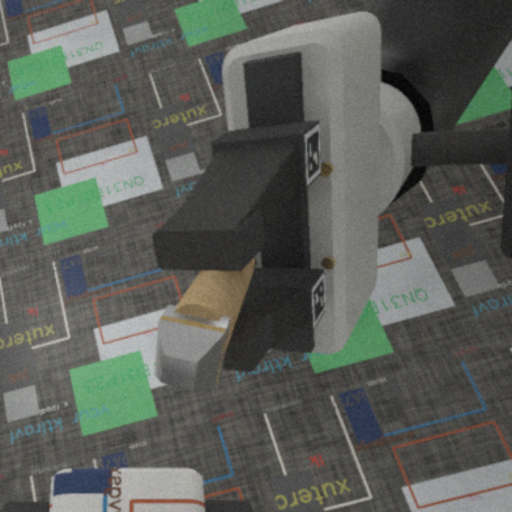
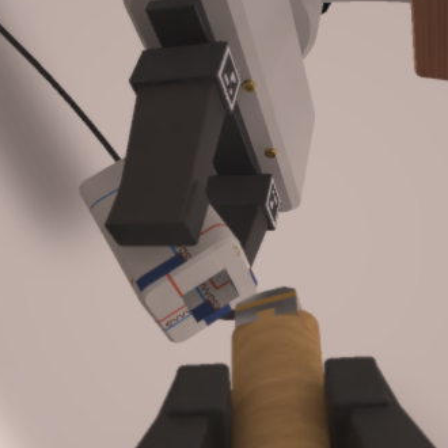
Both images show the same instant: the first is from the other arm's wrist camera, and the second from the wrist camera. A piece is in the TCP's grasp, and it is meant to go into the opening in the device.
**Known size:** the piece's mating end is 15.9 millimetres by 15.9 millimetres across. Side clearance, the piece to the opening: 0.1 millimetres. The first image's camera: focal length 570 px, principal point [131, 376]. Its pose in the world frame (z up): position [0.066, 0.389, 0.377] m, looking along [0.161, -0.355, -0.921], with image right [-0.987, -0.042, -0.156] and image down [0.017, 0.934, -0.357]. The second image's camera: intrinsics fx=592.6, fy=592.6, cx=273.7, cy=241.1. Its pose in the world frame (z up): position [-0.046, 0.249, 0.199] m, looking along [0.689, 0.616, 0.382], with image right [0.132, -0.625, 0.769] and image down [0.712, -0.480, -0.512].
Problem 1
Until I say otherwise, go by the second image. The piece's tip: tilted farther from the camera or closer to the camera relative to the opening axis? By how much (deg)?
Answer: Farther, 24°
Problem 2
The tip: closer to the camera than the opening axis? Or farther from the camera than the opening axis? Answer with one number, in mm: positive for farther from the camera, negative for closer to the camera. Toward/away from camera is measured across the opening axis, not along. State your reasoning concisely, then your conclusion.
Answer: The second image: tip at [273, 301], opening at [211, 296]
The first image: tip at [178, 372], opening at [117, 490]
Let g be the gap along the axis, d the offset away from the second image's camera, and s the offset to the right in the second image
s ≈ 13.8 mm
In the second image it looks 10.7 mm out along the axis: 0.8 g + 0.61 d - 0.03 s = 10.7
In the first image it looks 14.3 mm across the axis (right is positive): -1.0 d + 0.07 s = 14.3
Solving: g = 24.1 mm, d = -13.3 mm
Answer: -13.3
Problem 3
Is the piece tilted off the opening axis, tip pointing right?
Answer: Yes
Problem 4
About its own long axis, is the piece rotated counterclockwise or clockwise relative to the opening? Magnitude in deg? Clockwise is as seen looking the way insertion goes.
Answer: Clockwise, 2°
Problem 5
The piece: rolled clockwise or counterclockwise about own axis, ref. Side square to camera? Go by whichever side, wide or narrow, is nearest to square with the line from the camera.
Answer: Counterclockwise
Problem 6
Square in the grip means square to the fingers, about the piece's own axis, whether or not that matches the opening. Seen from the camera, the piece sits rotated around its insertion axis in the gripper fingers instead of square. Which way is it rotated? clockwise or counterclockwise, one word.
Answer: counterclockwise
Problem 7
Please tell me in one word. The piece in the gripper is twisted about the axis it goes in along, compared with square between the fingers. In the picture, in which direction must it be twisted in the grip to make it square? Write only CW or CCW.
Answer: CW
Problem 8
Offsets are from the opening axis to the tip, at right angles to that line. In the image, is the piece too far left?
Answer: No
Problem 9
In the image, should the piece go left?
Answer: Yes
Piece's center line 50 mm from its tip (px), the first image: [222, 284]
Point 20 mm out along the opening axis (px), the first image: [117, 413]
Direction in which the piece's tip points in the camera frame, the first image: [-0.33, 0.54, -0.77]
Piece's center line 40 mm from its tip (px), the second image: [278, 414]
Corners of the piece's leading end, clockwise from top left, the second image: [254, 293], [283, 286], [291, 308], [263, 316]
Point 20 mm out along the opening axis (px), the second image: [241, 341]
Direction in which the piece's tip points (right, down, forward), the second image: [-0.03, -0.52, 0.85]
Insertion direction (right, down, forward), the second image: [-0.51, -0.60, 0.61]
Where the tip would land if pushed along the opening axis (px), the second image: [232, 247]
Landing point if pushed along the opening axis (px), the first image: [184, 470]
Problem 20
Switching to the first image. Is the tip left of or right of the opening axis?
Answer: Right
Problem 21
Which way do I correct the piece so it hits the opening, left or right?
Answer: left
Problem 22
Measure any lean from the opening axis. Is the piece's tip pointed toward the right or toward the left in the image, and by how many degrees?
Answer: Toward the left, 19°
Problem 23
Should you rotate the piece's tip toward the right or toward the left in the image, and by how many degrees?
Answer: Toward the right, 19°
